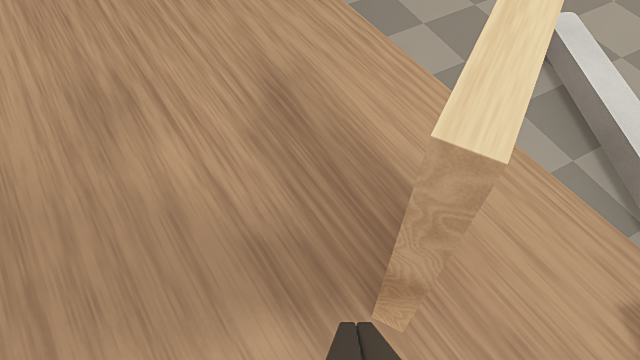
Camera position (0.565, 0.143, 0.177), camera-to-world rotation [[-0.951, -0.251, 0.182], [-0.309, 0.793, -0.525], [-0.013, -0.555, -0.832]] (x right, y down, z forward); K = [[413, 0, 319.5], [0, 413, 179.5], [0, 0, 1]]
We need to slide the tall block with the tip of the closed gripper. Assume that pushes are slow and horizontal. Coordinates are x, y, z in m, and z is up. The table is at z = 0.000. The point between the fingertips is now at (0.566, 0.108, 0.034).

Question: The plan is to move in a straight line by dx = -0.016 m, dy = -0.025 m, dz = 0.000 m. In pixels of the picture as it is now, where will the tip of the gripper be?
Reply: (416, 281)

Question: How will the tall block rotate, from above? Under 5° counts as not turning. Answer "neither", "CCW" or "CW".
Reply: CCW
